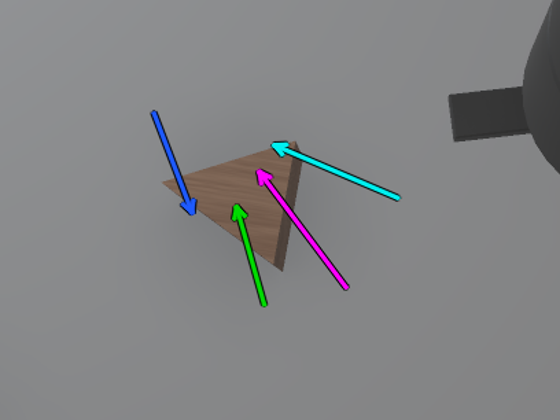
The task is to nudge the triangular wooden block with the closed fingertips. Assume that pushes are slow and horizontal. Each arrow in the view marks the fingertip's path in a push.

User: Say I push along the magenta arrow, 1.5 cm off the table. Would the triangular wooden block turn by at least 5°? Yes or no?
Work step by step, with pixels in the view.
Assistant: The push goes from (346, 287) to (259, 171).
In the view, it goes mostly up.
The center of mass is at (249, 202).
The push's line passes right of the center of mass.
Pushing up, right of the center of mass, turns it counterclockwise.
Answer: Yes
